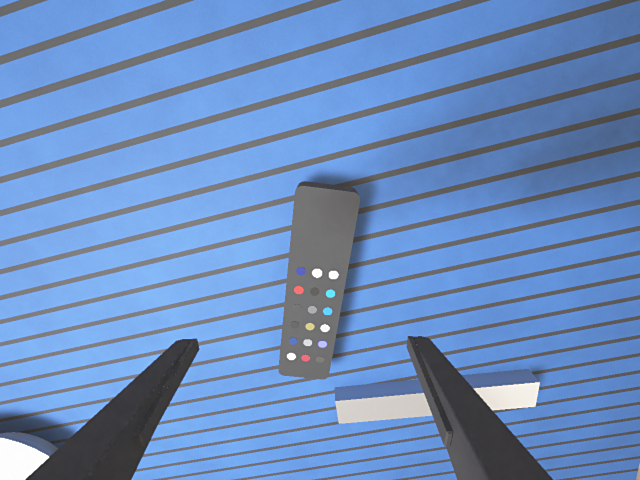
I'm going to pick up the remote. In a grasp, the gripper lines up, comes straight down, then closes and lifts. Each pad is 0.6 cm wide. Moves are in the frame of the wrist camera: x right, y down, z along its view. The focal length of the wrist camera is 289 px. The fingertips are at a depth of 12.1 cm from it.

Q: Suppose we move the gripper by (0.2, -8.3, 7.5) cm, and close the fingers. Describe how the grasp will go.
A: A finger catches its edge, and pushes it aside.

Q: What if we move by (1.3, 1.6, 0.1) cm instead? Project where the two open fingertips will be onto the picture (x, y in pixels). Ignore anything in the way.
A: (229, 379) and (435, 377)

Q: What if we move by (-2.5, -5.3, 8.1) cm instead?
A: (211, 226) and (336, 224)

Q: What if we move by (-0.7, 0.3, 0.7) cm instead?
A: (189, 344) and (385, 342)

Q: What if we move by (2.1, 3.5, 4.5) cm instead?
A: (267, 375) and (419, 373)
